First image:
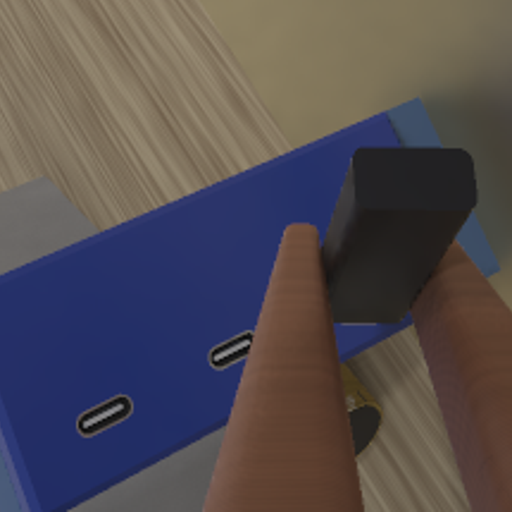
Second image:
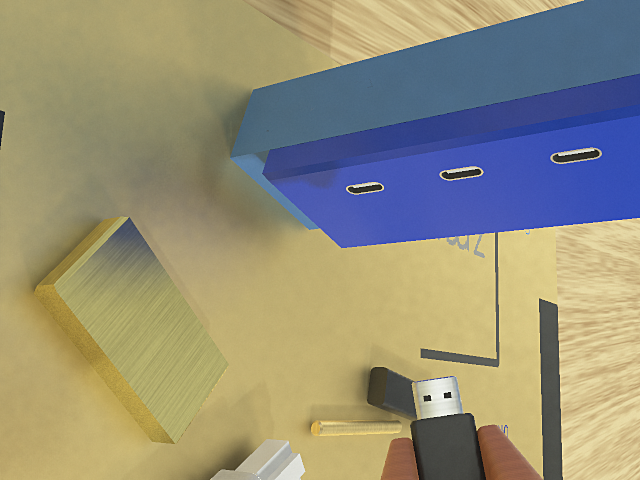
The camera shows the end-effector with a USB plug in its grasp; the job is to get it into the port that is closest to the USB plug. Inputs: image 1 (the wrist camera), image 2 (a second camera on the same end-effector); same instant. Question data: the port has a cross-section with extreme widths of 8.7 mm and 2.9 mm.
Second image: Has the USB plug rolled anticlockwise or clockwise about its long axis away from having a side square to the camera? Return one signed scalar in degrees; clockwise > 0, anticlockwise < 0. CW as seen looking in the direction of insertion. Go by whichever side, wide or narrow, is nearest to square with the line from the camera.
+3
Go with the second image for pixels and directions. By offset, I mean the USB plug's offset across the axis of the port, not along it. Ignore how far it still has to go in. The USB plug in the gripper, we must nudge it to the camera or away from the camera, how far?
To the camera, 2 mm.
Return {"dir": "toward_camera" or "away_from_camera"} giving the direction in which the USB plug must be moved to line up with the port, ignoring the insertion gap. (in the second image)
{"dir": "toward_camera"}
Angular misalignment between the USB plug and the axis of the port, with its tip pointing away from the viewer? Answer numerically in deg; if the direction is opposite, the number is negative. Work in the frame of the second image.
-9
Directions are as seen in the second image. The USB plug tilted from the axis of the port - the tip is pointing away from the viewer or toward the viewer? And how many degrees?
9° toward
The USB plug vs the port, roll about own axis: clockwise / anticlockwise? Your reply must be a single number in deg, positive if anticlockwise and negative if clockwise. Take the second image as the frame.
-27
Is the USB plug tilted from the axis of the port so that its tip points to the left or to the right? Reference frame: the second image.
Left
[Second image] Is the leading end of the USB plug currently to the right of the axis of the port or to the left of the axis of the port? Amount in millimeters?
1 mm right
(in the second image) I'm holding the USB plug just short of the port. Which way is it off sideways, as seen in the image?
Right.
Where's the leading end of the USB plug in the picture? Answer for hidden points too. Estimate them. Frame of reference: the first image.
[349, 314]
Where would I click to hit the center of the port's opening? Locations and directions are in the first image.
[234, 350]
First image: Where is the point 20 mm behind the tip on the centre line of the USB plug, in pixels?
[371, 267]
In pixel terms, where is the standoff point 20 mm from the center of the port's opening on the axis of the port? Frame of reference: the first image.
[283, 343]
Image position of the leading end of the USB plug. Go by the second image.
[434, 379]
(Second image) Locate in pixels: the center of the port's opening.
[461, 173]
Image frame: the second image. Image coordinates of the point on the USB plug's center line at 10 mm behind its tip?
[443, 435]
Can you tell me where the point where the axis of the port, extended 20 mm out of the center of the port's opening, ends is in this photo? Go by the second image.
[447, 258]
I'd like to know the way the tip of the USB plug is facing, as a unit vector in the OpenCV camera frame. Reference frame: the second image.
[-0.13, -0.93, 0.34]
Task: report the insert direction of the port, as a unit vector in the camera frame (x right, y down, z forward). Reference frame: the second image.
[0.22, -0.87, 0.45]
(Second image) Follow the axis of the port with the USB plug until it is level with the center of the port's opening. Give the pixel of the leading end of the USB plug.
[466, 180]
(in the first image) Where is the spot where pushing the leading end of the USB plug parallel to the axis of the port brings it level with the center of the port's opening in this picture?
[227, 334]
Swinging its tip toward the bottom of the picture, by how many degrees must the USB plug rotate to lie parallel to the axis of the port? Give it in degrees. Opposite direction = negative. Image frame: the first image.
-13
